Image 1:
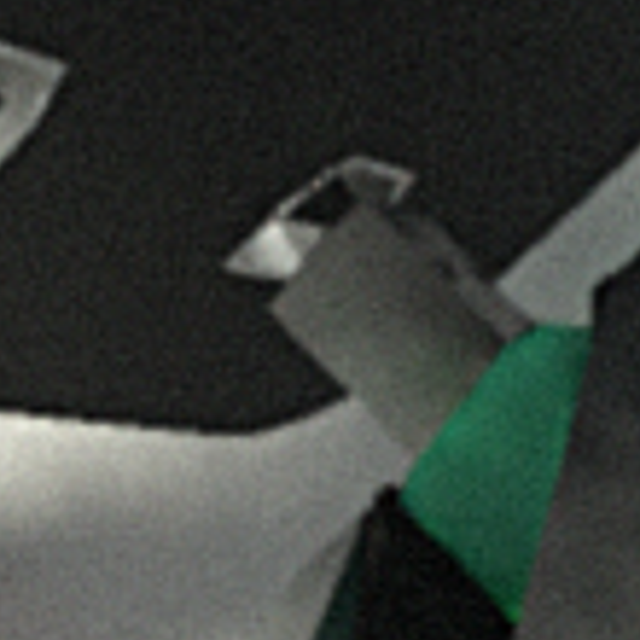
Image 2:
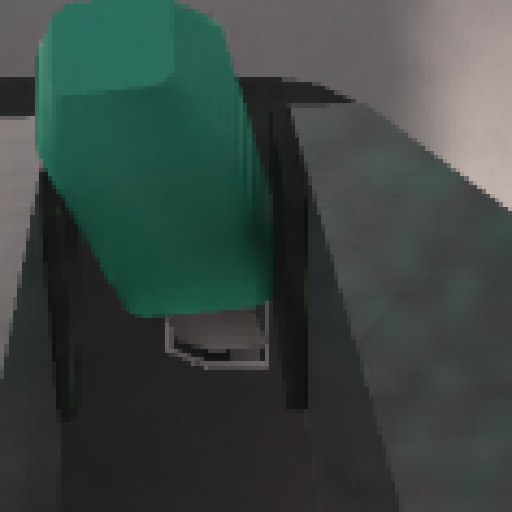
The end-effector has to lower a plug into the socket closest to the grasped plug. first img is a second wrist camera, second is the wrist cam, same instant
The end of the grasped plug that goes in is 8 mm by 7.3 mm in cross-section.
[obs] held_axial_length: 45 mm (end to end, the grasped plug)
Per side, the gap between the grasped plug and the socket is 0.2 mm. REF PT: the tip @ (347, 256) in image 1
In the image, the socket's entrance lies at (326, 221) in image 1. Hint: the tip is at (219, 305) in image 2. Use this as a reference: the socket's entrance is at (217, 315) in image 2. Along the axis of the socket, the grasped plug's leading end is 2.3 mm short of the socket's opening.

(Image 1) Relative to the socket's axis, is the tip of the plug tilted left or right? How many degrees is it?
Left, 8 degrees
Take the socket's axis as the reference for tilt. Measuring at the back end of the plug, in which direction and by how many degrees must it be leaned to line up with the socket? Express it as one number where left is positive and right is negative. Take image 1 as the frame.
+8°
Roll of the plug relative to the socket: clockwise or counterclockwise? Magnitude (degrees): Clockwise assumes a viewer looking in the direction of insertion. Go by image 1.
Counterclockwise, 3 degrees
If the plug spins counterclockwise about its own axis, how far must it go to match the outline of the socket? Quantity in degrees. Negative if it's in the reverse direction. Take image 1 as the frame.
-3
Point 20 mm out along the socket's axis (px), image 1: (546, 522)
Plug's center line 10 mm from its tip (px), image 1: (475, 383)
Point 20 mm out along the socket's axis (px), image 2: (219, 222)
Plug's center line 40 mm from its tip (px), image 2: (127, 83)
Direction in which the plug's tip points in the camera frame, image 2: [0.17, 0.51, 0.84]
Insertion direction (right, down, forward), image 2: [0.02, 0.52, 0.85]
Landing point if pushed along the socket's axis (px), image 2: (219, 315)
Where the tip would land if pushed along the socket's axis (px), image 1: (324, 223)
